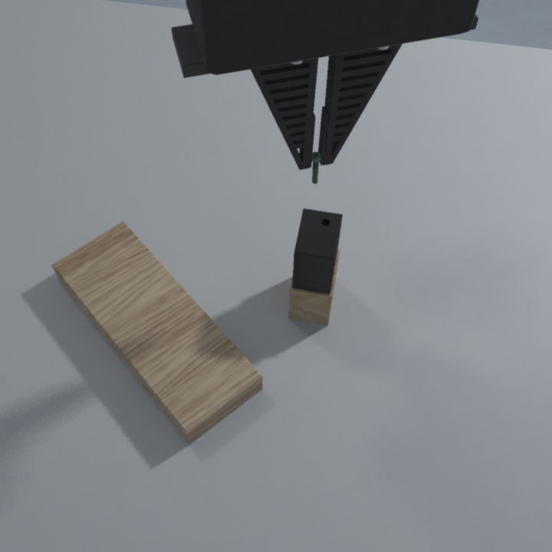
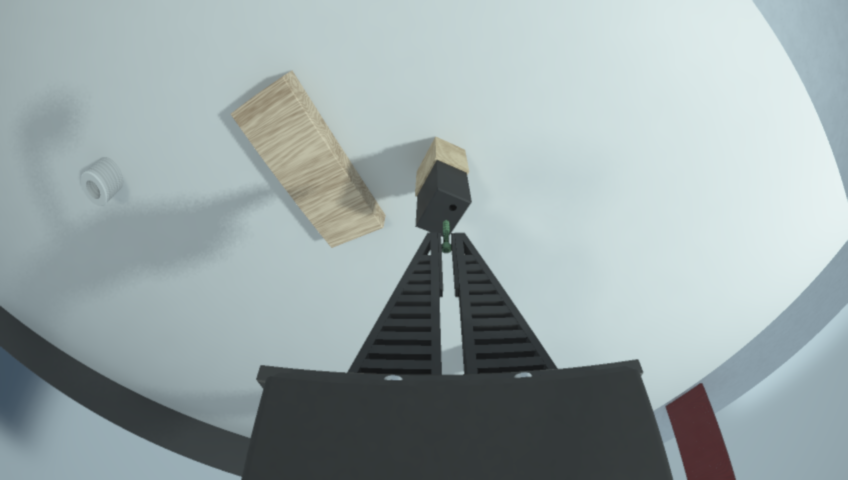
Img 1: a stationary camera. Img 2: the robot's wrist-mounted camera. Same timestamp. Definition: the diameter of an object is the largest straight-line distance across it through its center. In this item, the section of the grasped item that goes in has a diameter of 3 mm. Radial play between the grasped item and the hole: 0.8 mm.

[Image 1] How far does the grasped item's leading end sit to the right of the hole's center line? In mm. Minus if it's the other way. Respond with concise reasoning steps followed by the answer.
Tip at (315, 181), hole at (325, 222)
Gap along the axis ≈ 24.6 mm
Pushed straight in, it lands at (312, 212)
Its miss has a component of 14.1 px left
Scale that way ≈ 1.92 px/mm
Offset = 14.1 / 1.92 = 7.3 mm
=> -7.3

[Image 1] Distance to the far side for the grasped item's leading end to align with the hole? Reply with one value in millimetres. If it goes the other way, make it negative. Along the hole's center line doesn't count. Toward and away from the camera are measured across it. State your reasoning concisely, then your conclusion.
Image 1: tip at (315, 181), hole at (325, 222)
Image 2: tip at (446, 222), hole at (452, 207)
Let g be the gap along the axis, d the offset away from image 1's camera, and s the offset to the right in image 1
s ≈ -7.3 mm
In image 1 it looks 19.3 mm out along the axis: 0.6 g + 0.8 d + 0.01 s = 19.3
In image 2 it looks 7.0 mm out along the axis: 0.57 g - 0.73 d + 0.38 s = 7.0
Solving: g = 24.6 mm, d = 5.8 mm
=> -5.8

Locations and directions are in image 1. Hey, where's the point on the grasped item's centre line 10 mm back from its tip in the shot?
(315, 168)

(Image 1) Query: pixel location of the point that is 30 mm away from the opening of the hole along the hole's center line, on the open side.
(329, 185)

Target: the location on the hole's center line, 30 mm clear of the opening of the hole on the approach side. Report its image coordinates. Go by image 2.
(455, 242)

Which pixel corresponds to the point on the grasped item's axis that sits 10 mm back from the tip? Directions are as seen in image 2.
(446, 236)

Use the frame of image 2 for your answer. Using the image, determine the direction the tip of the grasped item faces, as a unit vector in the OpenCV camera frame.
[0.04, -0.65, 0.76]

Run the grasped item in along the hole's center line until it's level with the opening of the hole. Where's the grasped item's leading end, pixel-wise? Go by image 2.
(444, 195)
